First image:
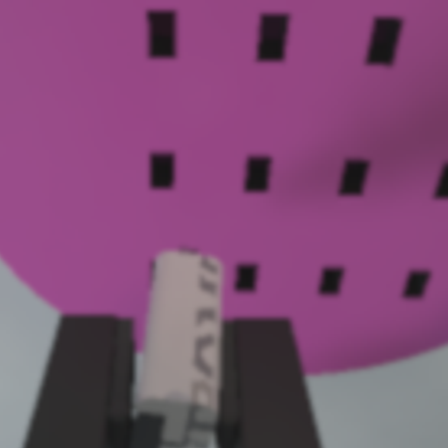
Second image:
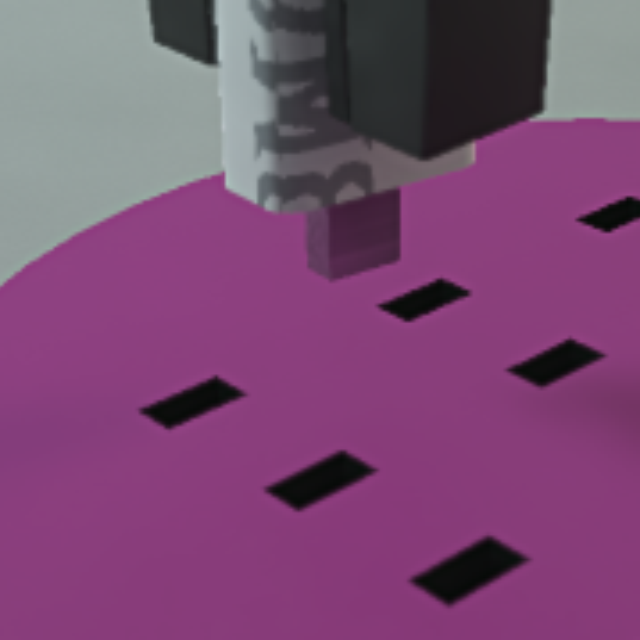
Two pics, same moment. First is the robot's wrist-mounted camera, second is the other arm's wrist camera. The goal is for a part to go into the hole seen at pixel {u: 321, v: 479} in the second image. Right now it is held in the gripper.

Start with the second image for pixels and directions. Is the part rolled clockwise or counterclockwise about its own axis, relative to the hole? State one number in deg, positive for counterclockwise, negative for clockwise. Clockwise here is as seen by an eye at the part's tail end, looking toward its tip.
-6.1
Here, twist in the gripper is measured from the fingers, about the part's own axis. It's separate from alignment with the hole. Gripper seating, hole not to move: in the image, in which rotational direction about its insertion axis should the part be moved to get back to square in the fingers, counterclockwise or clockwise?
Counterclockwise
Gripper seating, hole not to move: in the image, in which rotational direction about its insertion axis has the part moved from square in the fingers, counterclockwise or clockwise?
Clockwise
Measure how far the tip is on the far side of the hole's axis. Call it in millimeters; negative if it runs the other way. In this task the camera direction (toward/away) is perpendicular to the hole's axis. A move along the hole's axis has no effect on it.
17
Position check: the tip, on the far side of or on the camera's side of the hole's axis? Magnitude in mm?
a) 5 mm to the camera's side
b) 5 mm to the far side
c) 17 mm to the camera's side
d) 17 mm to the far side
d
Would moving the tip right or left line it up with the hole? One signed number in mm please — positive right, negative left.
-3
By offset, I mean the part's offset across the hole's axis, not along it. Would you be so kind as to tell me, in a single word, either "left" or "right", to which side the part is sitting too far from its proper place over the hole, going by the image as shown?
right
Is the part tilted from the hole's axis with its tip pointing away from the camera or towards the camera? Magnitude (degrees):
Towards, 3.2 deg
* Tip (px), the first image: (186, 262)
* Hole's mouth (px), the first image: (246, 278)
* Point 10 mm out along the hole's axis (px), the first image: (248, 322)
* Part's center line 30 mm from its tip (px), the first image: (171, 429)
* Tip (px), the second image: (354, 265)
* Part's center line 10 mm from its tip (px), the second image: (350, 146)
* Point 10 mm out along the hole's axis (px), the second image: (315, 358)
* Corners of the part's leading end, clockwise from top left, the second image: (307, 269), (377, 248), (400, 261), (330, 282)
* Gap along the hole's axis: 9 mm
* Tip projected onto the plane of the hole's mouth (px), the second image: (357, 364)
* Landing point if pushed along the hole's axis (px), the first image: (187, 223)
